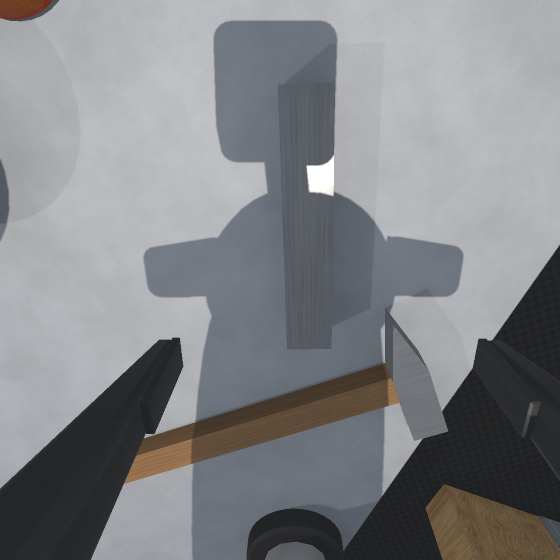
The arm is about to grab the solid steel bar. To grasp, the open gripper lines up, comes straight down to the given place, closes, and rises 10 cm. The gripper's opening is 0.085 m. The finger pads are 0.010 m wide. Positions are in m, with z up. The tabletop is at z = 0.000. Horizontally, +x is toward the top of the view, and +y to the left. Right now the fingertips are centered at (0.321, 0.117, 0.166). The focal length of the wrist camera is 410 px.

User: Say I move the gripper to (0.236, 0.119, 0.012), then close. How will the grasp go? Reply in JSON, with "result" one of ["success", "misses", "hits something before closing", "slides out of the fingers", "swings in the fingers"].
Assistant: {"result": "swings in the fingers"}

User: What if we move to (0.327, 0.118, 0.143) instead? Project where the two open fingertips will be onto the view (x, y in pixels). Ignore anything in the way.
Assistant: (195, 297) and (447, 297)

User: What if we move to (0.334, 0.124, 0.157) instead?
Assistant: (165, 298) and (447, 298)
